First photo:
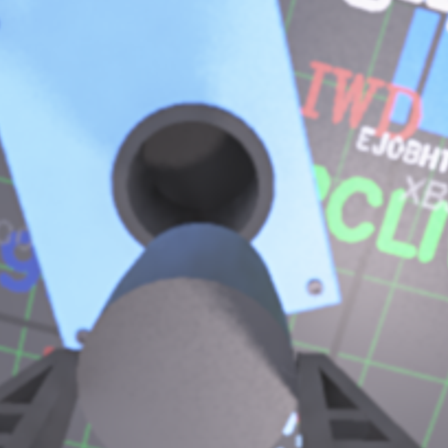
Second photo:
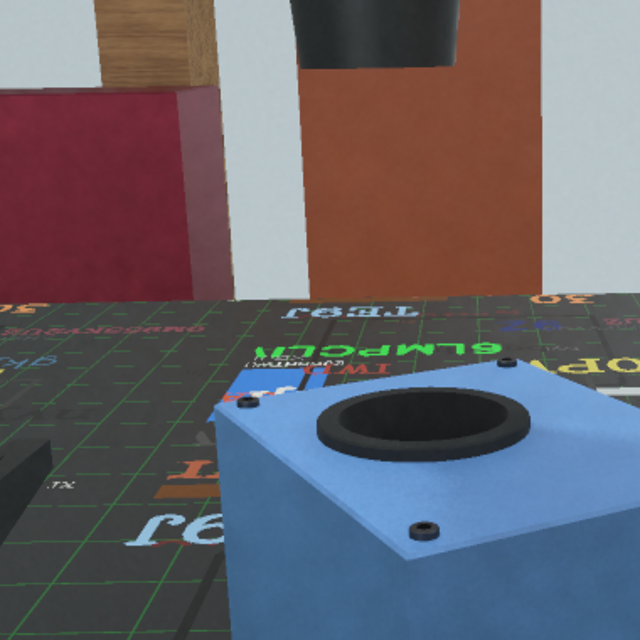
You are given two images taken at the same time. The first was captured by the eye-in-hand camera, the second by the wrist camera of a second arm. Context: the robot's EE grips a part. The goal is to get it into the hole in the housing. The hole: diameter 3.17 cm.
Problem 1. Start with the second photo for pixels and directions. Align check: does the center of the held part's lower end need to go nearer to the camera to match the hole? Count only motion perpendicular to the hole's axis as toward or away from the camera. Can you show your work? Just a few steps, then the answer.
The second photo: leading end at [377, 67], hole at [423, 414]
The first photo: leading end at [201, 294], hole at [193, 187]
Let g be the gap along the axis, d the offset away from the second photo's camera, and s the offset to the right in the second photo
s ≈ -6.1 mm
In the second photo it looks 61.0 mm out along the axis: 0.96 g + 0.29 d = 61.0
In the first photo it looks 18.7 mm out along the axis: 0.24 g + 0.97 d + 0.04 s = 18.7
Solving: g = 62.3 mm, d = 4.1 mm
Final answer: Yes
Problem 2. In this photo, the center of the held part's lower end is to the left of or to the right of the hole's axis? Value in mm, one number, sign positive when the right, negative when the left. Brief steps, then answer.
Leading end at [377, 67], hole at [423, 414]
Gap along the axis ≈ 62.5 mm
Pushed straight in, it lands at [390, 409]
Its miss has a component of 32.6 px to the left
Scale that way ≈ 5.34 px/mm
Offset = 32.6 / 5.34 = 6.1 mm
Final answer: -6.1
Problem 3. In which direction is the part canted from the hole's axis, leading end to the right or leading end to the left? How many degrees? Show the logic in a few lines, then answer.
Leading end at [377, 67]
10 mm back along its center line: [375, 7]
If it were straight, that would be at [375, 7]
The difference has a component of 0.0 px to the right
At about 5.81 px/mm, that's 0.0 / 5.81 = 0.0 mm
Its tail end leans asin(0.0 / 10) = 0° that way
Final answer: 0 degrees
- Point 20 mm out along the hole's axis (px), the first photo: [187, 208]
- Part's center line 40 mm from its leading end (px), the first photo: [187, 382]
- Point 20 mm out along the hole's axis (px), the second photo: [420, 309]
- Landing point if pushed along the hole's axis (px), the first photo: [214, 209]
